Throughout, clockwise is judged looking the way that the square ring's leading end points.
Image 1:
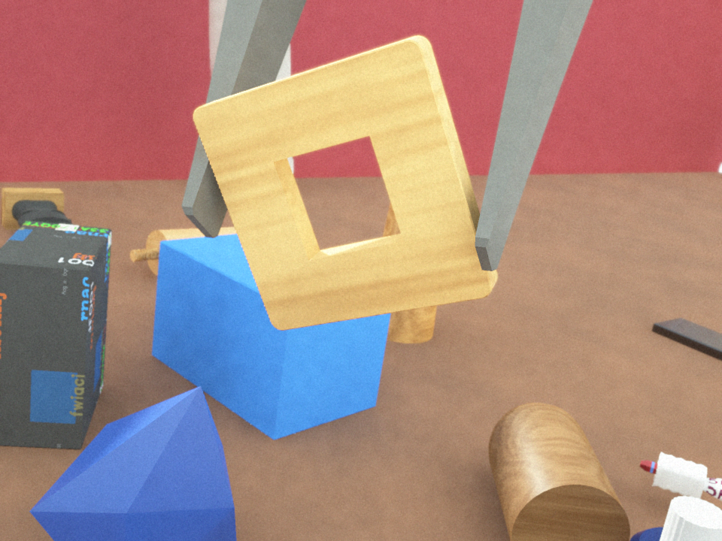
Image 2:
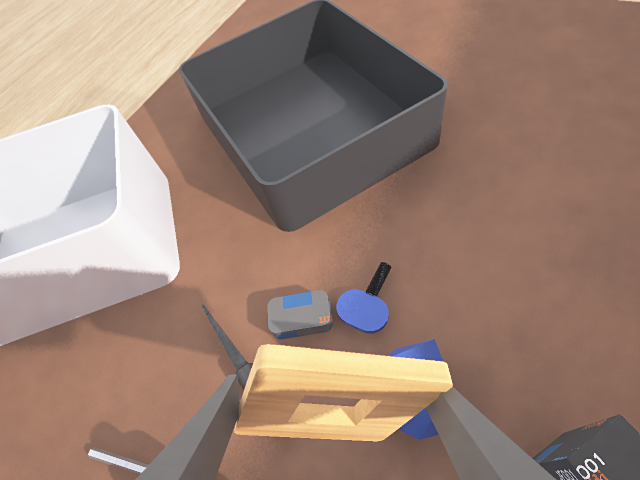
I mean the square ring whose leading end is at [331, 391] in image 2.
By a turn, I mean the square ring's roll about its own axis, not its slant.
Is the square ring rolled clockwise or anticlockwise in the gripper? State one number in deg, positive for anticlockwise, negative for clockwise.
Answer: -18

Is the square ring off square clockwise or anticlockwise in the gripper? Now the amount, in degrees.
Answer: clockwise, 18°
